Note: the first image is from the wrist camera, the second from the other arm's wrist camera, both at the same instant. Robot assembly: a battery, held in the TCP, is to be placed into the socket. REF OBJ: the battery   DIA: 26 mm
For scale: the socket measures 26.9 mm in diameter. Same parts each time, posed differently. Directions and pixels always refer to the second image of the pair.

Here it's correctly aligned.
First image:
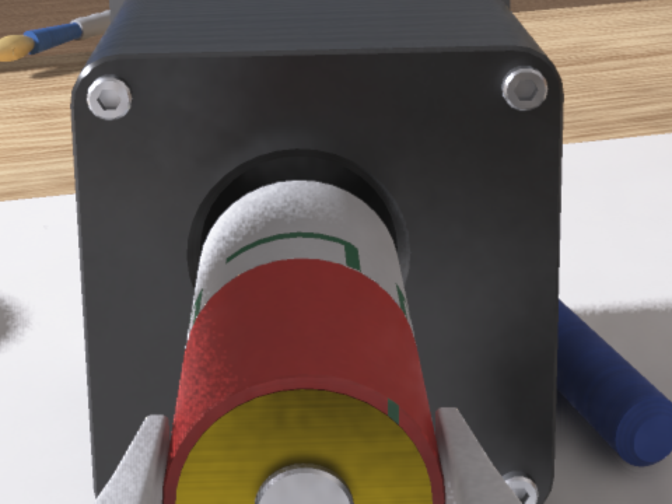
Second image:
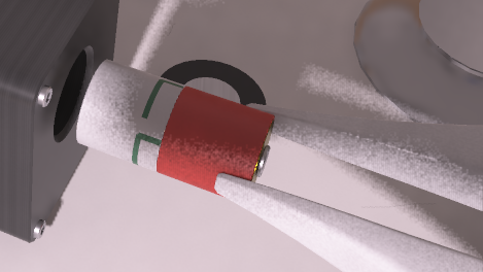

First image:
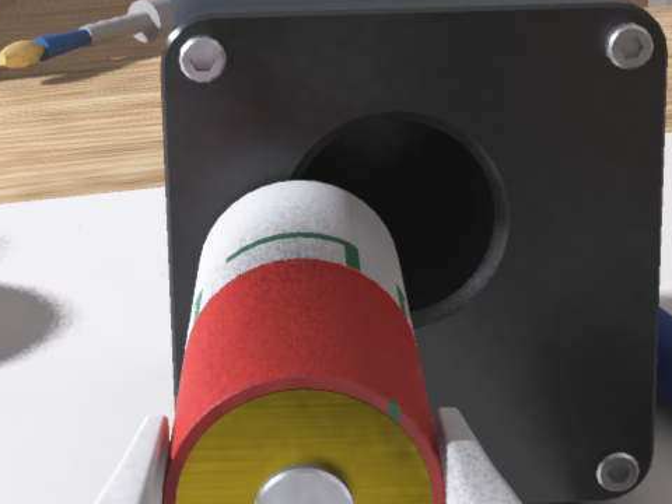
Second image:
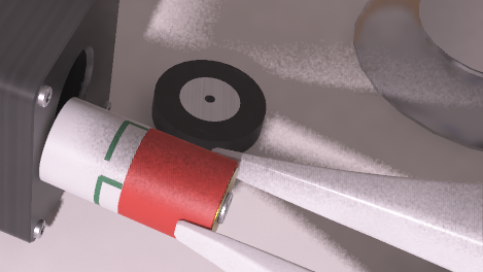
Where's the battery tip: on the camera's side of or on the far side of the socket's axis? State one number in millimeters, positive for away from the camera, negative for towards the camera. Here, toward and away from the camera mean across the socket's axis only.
-3.3
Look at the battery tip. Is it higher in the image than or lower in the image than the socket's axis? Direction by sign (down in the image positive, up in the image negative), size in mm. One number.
13.7
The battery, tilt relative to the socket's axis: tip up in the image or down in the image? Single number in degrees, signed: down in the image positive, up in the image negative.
-2
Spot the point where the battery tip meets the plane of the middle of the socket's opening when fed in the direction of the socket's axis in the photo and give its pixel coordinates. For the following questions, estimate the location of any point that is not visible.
[56, 137]

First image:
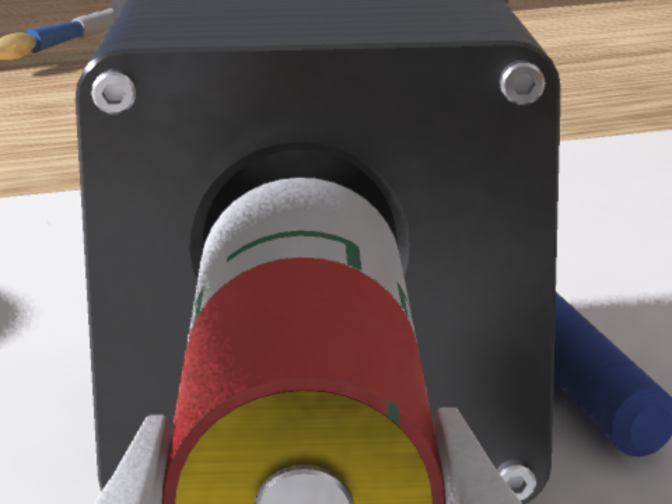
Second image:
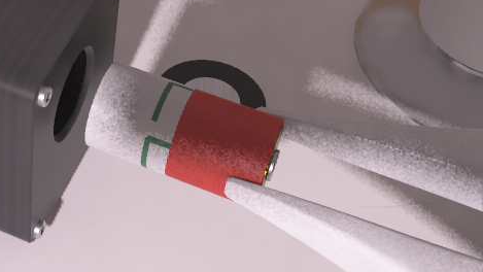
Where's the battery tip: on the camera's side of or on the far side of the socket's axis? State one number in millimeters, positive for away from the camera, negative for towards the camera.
-0.3
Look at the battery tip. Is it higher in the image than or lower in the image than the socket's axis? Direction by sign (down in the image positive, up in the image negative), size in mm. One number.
-0.3
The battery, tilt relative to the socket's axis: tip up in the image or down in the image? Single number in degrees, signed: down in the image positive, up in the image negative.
-1
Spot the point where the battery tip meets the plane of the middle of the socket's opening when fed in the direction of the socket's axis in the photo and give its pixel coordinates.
[74, 93]

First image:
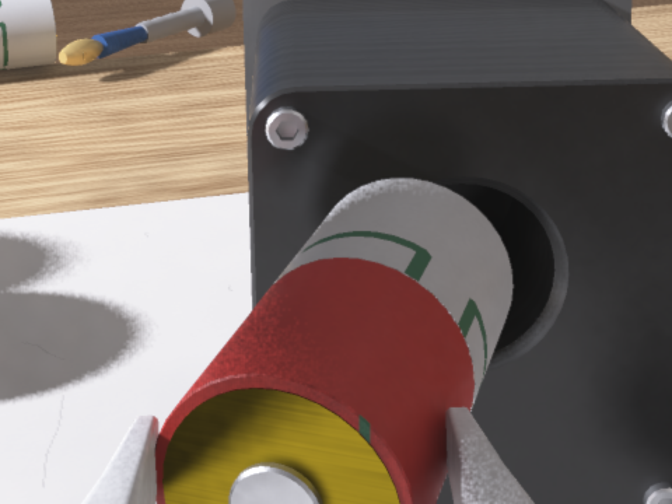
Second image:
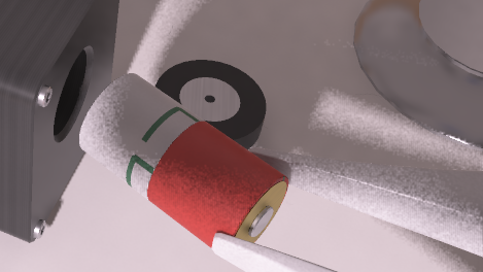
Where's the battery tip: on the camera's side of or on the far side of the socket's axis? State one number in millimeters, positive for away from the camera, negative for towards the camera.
-11.2
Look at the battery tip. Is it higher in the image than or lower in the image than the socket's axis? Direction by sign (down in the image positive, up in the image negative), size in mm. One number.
1.3
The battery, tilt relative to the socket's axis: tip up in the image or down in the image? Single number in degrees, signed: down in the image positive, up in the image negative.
-15
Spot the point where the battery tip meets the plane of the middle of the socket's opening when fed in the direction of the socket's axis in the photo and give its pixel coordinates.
[63, 95]

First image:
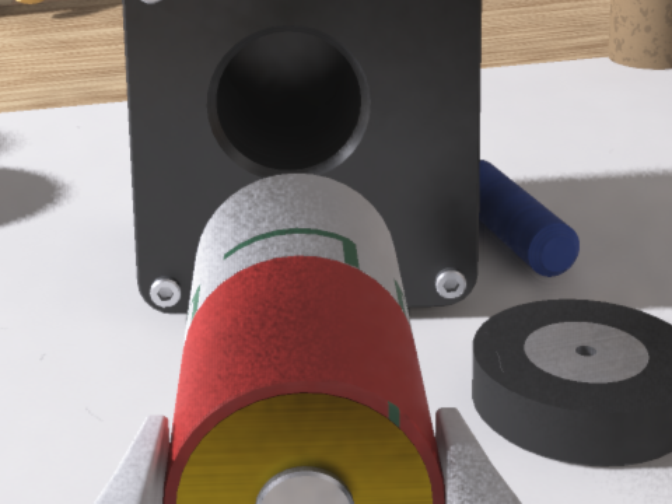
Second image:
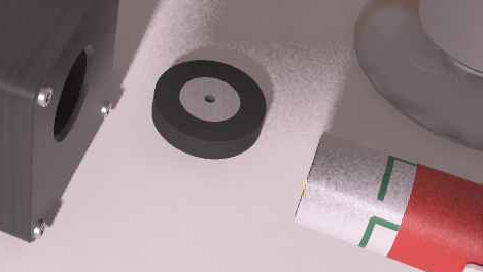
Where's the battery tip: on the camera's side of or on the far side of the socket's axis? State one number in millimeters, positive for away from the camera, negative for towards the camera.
-0.1
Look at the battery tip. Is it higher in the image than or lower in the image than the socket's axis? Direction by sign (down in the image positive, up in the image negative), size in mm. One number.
-0.3
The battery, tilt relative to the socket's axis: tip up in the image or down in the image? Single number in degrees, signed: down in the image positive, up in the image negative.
0
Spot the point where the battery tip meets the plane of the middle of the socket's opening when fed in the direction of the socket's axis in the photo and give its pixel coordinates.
[74, 93]

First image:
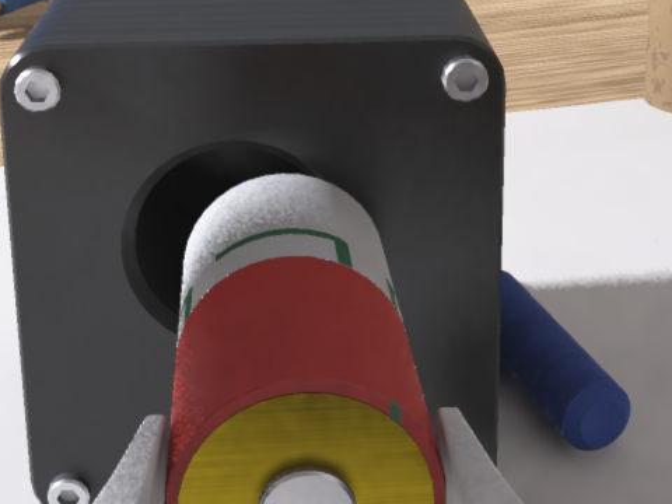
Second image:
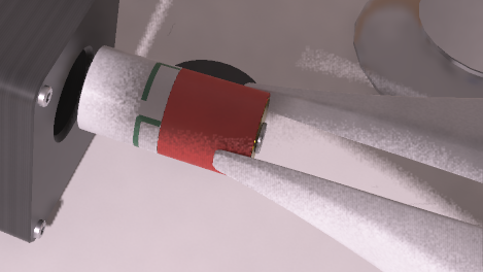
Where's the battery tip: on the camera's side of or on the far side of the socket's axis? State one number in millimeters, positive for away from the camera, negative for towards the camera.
5.3
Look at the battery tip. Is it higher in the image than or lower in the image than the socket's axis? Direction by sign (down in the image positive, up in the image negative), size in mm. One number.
-3.9
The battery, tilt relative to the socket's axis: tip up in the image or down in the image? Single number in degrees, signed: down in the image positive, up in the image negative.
2
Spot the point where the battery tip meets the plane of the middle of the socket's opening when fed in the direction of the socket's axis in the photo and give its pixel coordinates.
[82, 83]
